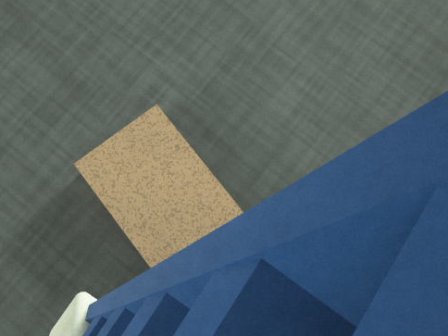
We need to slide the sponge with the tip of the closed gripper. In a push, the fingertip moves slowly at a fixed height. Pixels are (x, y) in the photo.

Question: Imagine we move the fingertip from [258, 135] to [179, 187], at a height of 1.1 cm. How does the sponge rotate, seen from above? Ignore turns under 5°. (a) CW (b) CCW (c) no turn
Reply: c
